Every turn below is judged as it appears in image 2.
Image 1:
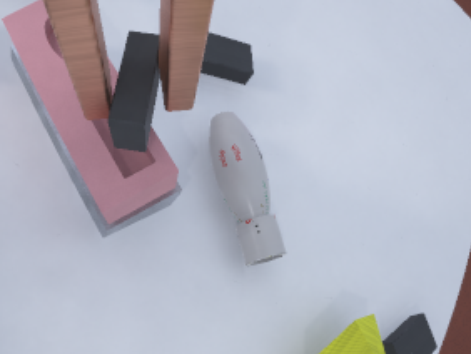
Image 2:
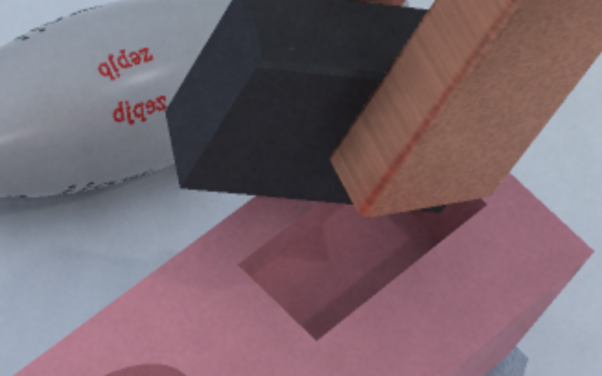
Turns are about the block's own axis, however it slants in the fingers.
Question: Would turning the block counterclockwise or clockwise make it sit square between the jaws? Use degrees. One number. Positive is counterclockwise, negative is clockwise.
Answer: 16
